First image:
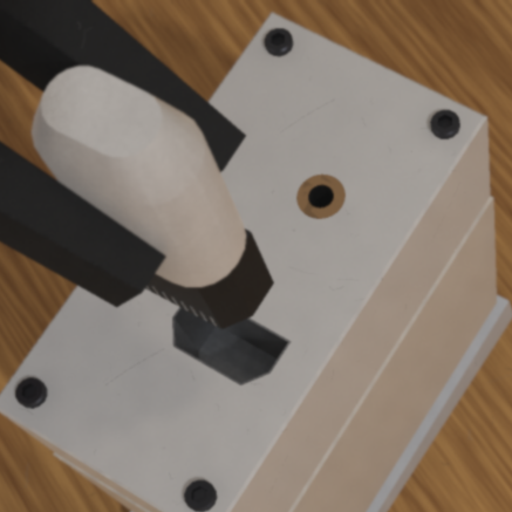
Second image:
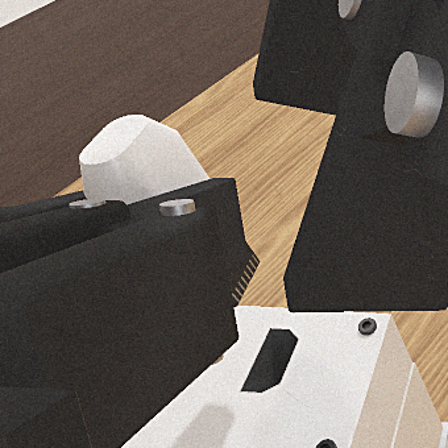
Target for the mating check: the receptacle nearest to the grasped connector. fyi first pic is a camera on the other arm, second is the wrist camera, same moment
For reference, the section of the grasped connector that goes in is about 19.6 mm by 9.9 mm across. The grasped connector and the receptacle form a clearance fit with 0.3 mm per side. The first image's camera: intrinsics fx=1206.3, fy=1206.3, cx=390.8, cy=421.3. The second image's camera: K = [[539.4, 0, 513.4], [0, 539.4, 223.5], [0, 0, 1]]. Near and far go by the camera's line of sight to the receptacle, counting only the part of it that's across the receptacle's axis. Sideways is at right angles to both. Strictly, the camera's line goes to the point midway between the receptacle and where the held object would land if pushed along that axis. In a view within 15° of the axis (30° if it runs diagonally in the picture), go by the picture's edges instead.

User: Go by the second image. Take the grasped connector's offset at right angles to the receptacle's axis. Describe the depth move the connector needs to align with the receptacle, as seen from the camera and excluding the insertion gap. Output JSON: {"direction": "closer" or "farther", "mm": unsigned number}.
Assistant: {"direction": "closer", "mm": 2.7}
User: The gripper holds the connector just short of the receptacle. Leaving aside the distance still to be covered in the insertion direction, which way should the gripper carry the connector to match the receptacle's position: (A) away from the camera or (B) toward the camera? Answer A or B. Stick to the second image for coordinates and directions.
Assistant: B
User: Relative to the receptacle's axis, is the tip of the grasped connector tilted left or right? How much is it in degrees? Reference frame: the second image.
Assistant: Right, 1 degree
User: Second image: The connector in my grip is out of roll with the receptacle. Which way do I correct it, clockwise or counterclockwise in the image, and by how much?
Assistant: Clockwise, by 2°.
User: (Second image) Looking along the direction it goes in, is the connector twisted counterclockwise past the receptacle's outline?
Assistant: Yes.
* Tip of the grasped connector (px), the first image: (201, 282)
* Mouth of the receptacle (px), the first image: (224, 339)
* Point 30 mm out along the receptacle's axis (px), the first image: (179, 269)
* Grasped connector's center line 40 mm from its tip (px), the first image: (119, 142)
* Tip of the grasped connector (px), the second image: (231, 283)
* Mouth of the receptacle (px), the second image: (272, 359)
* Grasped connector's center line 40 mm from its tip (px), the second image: (135, 164)
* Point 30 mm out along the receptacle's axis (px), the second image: (223, 301)
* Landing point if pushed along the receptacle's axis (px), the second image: (280, 345)
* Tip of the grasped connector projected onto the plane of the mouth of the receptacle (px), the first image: (245, 353)
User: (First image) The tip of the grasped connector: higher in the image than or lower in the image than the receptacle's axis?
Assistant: Lower
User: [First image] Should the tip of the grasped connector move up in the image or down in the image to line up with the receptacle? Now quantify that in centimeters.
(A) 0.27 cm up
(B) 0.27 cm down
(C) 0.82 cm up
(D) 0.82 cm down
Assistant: A
